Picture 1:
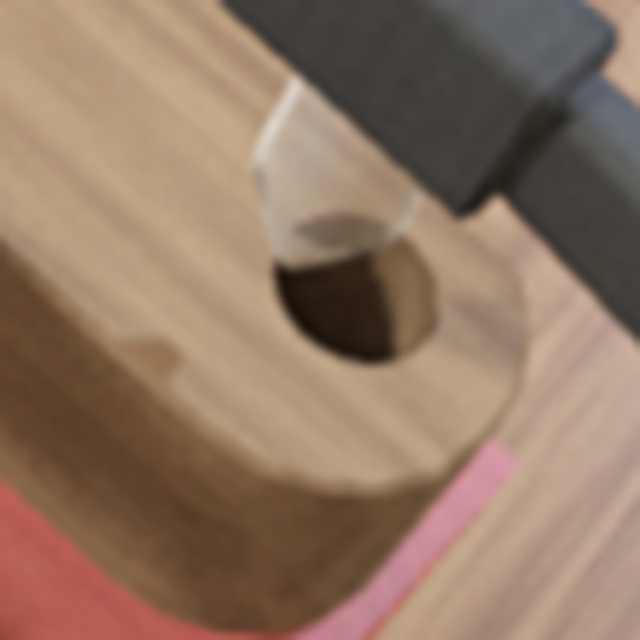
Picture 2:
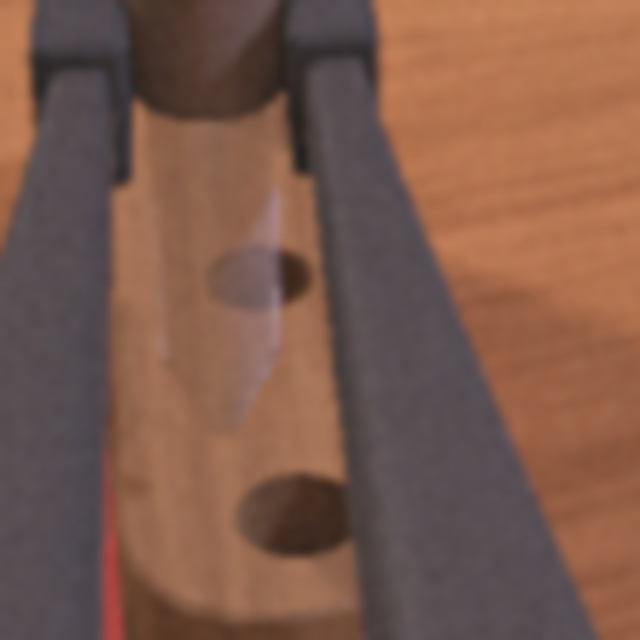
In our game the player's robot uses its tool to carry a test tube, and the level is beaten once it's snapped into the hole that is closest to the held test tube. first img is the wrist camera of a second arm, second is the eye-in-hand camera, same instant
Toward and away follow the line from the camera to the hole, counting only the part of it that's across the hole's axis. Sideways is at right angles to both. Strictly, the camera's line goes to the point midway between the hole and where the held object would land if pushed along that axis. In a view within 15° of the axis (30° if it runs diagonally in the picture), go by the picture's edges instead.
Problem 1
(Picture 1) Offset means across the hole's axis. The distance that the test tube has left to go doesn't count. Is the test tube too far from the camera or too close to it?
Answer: Too close to the camera, by 4.5 mm.
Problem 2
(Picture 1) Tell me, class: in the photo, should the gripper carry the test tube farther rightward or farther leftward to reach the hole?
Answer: It should carry it farther rightward.
